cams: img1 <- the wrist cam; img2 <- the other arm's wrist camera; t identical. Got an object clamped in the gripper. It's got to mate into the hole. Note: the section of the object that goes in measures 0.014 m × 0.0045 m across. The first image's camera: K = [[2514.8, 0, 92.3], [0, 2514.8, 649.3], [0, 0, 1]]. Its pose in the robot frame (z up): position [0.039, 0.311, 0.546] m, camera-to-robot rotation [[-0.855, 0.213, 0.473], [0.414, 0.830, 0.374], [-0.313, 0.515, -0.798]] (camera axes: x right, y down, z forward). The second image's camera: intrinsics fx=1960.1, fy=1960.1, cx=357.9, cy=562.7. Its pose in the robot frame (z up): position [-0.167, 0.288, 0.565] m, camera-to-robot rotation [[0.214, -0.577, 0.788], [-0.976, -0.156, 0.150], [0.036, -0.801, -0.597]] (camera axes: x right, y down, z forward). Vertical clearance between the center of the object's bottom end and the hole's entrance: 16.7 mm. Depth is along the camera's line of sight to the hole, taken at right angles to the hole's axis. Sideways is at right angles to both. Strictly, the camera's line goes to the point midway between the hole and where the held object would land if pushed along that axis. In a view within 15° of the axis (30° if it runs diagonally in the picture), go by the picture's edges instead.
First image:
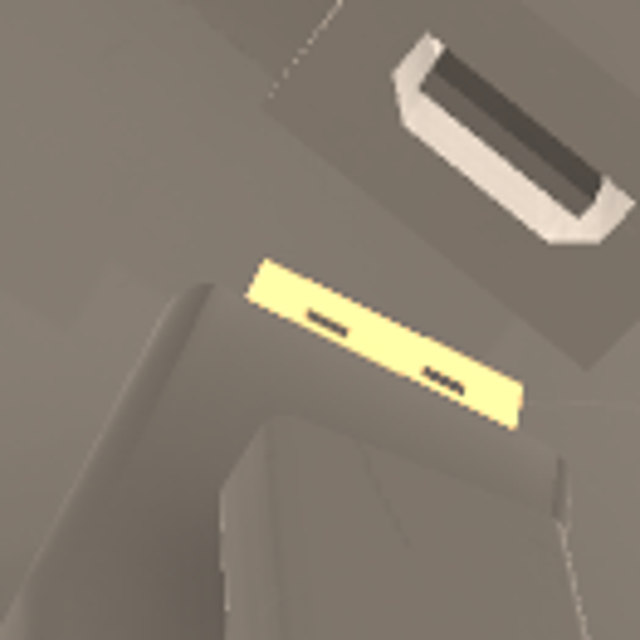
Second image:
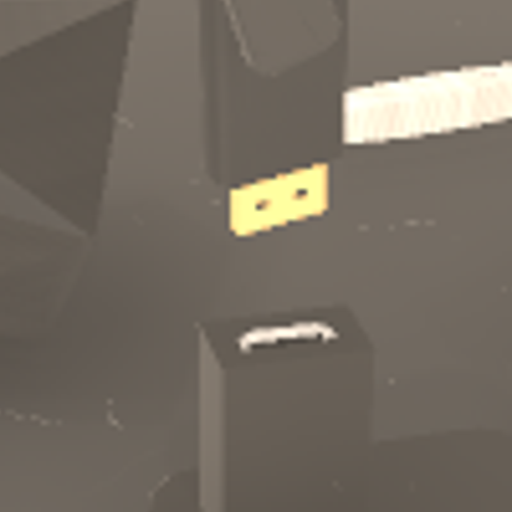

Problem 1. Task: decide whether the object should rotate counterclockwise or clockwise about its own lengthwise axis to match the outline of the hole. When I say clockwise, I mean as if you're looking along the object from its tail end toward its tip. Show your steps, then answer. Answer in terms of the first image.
Across its tip, its midline runs from (246, 296) to (501, 421)
Matched to the hole, that would run from (261, 272) to (484, 443)
So it's rolled about 12° counterclockwise
Answer: clockwise
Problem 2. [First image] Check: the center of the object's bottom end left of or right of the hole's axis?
left
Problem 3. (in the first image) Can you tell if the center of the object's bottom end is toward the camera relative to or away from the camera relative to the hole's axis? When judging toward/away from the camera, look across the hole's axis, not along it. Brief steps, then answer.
The first image: tip at (374, 358), hole at (503, 150)
The second image: tip at (274, 216), hole at (286, 335)
Let g be the gap along the axis, d the offset away from the first image's camera, and s the offset to the right in the first image
s ≈ -0.9 mm
In the first image it looks 11.7 mm out along the axis: 0.39 g + 0.92 d + 0.01 s = 11.7
In the second image it looks 17.1 mm out along the axis: 0.86 g + 0.44 d - 0.25 s = 17.1
Solving: g = 16.7 mm, d = 5.6 mm
Answer: away
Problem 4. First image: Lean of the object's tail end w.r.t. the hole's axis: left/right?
right
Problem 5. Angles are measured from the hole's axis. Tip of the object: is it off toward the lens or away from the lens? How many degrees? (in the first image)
Away from the lens, 6°
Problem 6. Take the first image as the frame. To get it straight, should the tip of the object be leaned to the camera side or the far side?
Lean it 6° to the camera side.
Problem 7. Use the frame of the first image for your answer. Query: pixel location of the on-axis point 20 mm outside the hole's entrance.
(425, 303)
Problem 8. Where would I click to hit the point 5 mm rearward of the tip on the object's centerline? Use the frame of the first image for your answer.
(362, 397)
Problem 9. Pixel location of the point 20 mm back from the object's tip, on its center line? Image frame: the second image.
(274, 94)
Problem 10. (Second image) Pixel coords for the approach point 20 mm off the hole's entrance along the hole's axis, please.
(288, 212)
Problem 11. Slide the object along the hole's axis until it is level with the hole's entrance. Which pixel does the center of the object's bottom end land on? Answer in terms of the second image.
(273, 317)
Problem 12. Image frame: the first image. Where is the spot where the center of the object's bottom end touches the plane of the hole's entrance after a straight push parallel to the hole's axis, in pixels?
(442, 229)
